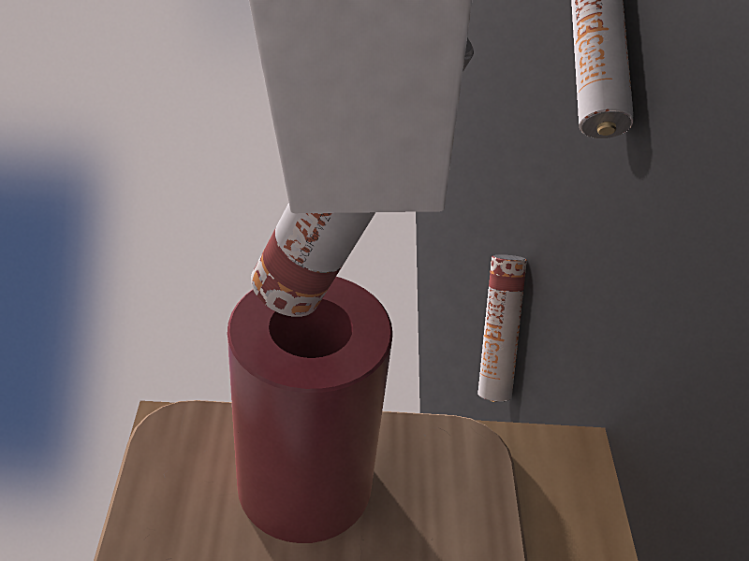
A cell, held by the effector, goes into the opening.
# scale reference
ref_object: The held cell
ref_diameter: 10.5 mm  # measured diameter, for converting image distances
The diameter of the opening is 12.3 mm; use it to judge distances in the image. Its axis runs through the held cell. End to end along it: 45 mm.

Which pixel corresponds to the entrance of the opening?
(310, 326)
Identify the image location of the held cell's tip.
(284, 290)
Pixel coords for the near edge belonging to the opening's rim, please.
(310, 357)
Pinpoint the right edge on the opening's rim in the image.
(352, 327)
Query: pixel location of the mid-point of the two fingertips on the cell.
(367, 139)
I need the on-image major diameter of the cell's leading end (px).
70
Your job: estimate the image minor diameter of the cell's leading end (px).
45
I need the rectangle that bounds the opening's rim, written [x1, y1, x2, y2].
[268, 297, 352, 357]
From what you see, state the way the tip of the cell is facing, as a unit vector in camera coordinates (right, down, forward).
[-0.45, 0.67, 0.59]
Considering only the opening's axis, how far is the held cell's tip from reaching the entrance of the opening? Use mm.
6 mm
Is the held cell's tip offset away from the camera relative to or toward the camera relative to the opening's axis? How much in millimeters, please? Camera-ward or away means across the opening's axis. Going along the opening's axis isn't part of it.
2 mm away
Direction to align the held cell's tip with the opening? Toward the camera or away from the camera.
toward
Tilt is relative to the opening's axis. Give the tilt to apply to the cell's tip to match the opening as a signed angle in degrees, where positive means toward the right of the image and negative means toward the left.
+22°
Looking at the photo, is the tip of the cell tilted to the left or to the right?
To the left.
